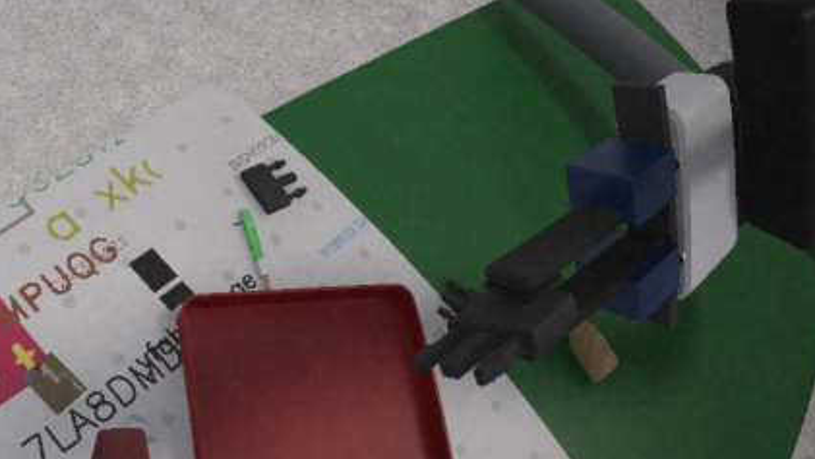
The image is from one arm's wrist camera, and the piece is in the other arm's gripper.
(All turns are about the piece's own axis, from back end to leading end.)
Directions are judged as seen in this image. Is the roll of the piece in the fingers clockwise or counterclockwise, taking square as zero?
Counterclockwise

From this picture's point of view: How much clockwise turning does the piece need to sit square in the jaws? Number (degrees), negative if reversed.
14

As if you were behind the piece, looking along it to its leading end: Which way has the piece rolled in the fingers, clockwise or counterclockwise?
Clockwise
